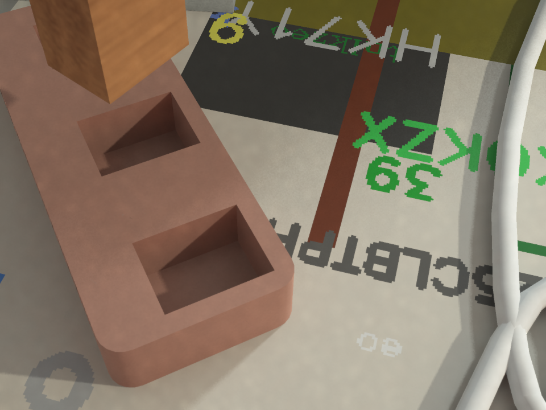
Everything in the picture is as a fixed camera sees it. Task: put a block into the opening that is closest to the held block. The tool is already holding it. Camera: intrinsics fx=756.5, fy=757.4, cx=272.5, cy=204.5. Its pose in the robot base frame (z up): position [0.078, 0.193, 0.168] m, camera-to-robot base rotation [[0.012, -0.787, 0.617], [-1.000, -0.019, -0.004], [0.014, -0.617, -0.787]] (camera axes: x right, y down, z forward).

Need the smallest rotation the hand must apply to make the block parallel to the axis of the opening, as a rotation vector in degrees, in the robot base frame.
[0, 0, 0]

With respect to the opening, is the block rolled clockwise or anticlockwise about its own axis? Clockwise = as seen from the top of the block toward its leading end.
Anticlockwise

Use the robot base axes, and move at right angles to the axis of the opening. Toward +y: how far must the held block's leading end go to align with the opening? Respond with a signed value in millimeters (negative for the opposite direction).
-1

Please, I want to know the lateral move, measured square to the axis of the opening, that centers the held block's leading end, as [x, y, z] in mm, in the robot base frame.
[0.5, -0.9, 0.0]

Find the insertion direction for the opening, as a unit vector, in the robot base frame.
[0.00, 0.00, -1.00]

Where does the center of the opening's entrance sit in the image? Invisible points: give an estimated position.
[137, 132]

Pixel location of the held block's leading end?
[120, 57]

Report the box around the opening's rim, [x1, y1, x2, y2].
[76, 91, 200, 176]

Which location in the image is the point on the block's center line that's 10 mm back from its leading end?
[113, 24]

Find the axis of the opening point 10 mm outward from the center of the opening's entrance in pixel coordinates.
[133, 105]

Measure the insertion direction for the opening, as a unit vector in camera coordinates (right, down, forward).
[-0.01, 0.62, 0.79]

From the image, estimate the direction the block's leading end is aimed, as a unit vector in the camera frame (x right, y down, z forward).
[-0.01, 0.62, 0.79]

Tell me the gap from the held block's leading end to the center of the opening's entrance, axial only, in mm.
27

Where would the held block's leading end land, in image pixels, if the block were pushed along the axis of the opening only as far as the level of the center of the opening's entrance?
[134, 133]

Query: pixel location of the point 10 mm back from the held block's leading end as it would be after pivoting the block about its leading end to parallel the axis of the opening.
[113, 24]
